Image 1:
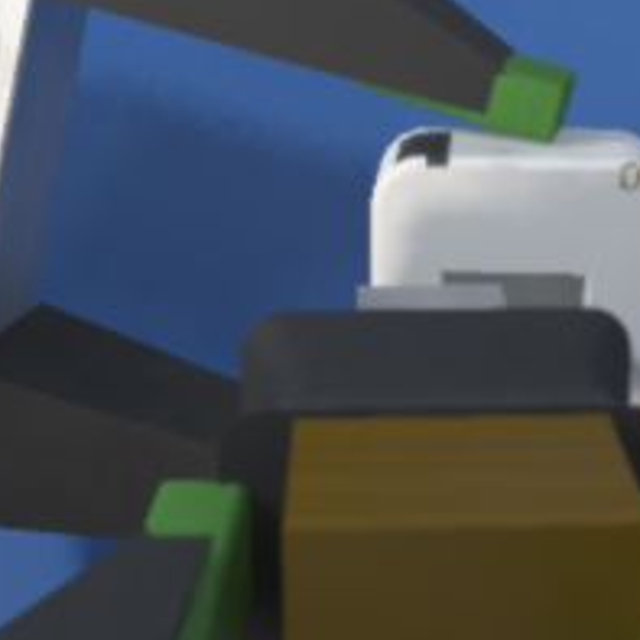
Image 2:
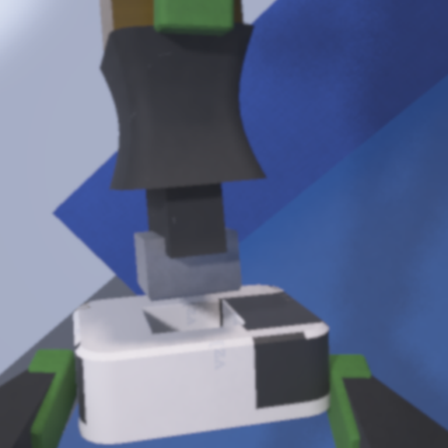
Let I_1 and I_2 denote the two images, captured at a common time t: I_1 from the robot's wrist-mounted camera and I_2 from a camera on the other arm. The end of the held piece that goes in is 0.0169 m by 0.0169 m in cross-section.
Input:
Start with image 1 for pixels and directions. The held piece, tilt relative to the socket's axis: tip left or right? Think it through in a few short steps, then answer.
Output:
Tip at [428, 350]
50 mm back along its center line: [454, 561]
If it were straight, that would be at [403, 574]
The difference has a component of 50.5 px right
At about 11.52 px/mm, that's 50.5 / 11.52 = 4.4 mm
Its tail end leans asin(4.4 / 50) = 5° that way, so its tip points left
Answer: Left
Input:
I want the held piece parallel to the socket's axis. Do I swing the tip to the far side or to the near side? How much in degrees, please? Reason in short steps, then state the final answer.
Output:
If it were straight, the held piece would be seen about 23° from end-on
It's seen about 21° from end-on
Its tail end leans 23 - 21 = 2° to the near side, so its tip points to the far side
Answer: Near side, 2°
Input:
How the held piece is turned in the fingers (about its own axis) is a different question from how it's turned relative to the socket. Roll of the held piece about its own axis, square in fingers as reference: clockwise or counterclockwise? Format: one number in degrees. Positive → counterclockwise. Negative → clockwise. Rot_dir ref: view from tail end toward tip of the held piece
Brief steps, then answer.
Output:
Across its tip, its midline runs from [361, 351] to [495, 349]
Square in the fingers, that would run from [361, 351] to [495, 350]
So it's rolled about 0°
Answer: 0
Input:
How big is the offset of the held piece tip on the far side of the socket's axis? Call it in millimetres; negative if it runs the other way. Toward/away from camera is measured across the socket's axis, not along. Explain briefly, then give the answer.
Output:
Image 1: tip at [428, 350], socket at [513, 343]
Image 2: tip at [187, 288], socket at [190, 315]
Let g be the gap along the axis, d the offset away from image 1's camera, and s the offset to the right in image 1
s ≈ -10.3 mm
In image 1 it looks 0.7 mm out along the axis: 0.38 g + 0.92 d + 0.07 s = 0.7
In image 2 it looks 4.9 mm out along the axis: 0.96 g + 0.04 d + 0.29 s = 4.9
Solving: g = 8.3 mm, d = -1.9 mm
Answer: -1.9
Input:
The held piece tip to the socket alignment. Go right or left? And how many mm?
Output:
Right, 10.3 mm
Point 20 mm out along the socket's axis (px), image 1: [515, 412]
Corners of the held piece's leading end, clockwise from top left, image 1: [360, 287], [496, 285], [494, 413], [361, 415]
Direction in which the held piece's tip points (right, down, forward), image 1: [-0.05, -0.16, 0.99]
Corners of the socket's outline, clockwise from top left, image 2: [142, 307], [222, 299], [244, 323], [153, 333]
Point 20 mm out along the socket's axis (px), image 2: [186, 219]
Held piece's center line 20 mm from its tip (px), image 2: [179, 184]
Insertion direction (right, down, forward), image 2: [0.04, 1.00, 0.07]
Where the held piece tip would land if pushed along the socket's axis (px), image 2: [189, 332]
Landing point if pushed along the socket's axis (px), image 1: [431, 324]
